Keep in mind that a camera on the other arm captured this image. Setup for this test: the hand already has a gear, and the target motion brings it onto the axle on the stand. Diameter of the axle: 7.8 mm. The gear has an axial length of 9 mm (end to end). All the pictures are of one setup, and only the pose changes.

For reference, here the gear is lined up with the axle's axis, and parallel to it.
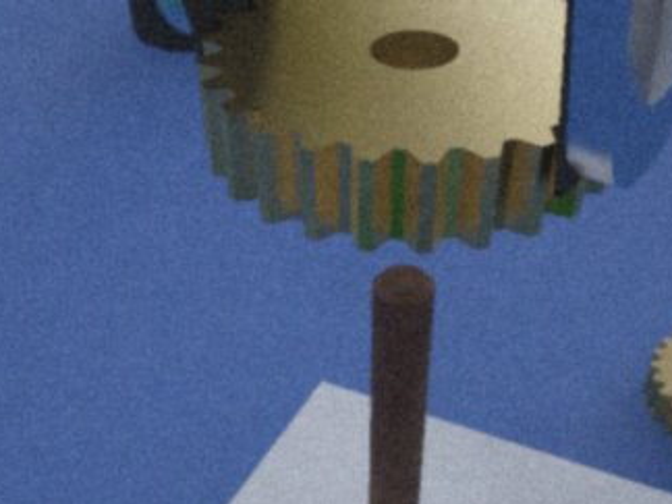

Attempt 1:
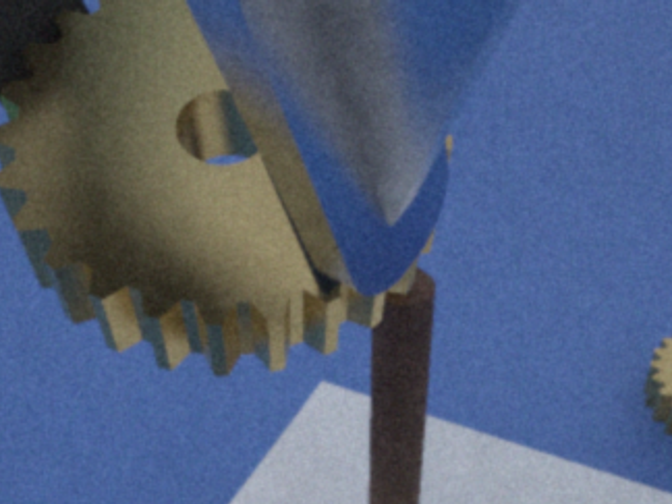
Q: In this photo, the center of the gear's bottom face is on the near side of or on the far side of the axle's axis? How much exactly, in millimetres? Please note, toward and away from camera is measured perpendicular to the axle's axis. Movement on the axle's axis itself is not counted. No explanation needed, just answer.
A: near side, 7.0 mm
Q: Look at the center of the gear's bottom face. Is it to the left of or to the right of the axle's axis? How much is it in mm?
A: left, 19.4 mm
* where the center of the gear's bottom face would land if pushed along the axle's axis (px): (242, 317)

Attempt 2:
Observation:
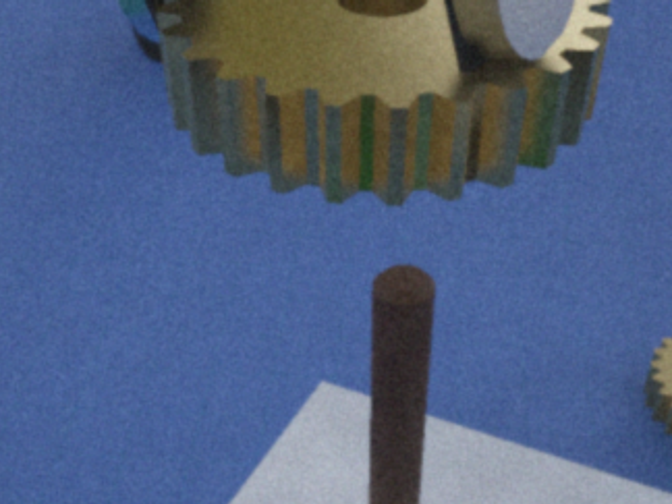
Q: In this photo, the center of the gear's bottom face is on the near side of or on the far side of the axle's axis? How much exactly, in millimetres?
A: far side, 0.5 mm
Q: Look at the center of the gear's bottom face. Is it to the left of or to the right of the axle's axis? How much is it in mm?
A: left, 3.5 mm
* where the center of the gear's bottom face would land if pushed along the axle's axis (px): (375, 274)

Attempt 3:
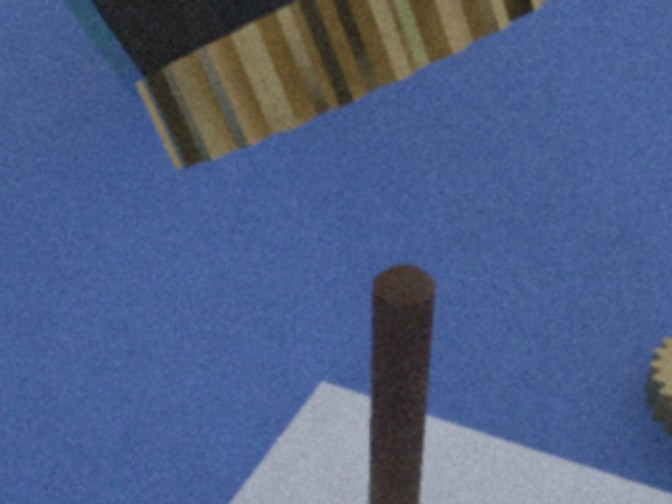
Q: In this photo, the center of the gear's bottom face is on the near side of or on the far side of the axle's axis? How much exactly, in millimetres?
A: far side, 4.3 mm
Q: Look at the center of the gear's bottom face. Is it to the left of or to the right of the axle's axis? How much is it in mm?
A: left, 5.7 mm
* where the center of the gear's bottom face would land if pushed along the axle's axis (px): (358, 255)

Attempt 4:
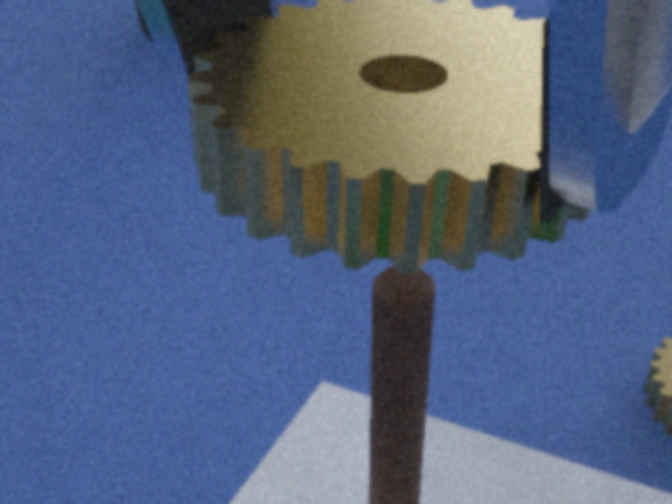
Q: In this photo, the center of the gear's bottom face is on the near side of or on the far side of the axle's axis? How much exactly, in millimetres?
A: near side, 0.8 mm
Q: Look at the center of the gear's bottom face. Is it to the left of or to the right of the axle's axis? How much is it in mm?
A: left, 1.3 mm
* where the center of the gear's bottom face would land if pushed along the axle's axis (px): (393, 280)

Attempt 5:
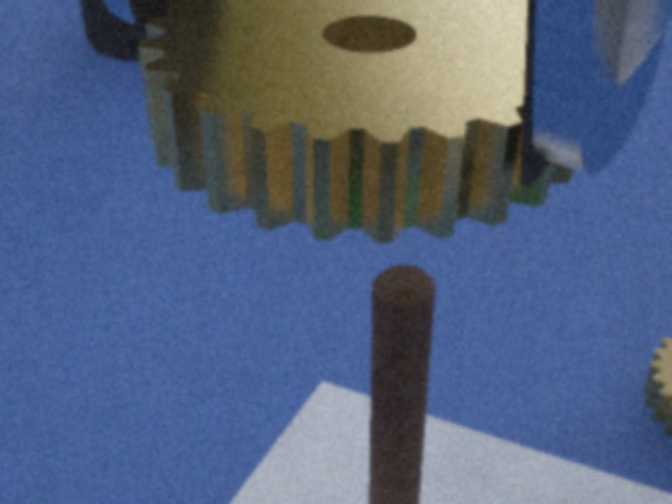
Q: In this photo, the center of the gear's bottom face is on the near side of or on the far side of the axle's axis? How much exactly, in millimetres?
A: near side, 4.5 mm
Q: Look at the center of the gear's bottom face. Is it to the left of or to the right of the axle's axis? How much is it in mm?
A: left, 4.6 mm
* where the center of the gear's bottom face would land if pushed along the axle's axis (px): (364, 299)

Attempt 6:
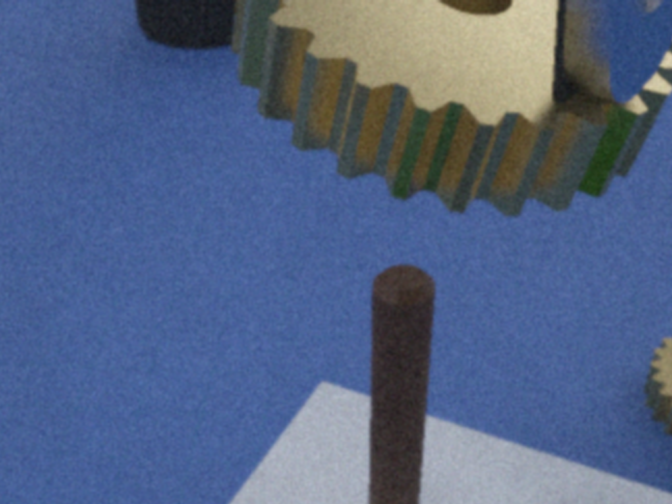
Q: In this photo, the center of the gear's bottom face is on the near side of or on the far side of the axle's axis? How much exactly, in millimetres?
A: far side, 1.8 mm
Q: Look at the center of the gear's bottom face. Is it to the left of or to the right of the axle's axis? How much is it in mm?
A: right, 2.9 mm
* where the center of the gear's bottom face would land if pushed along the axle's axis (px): (428, 269)
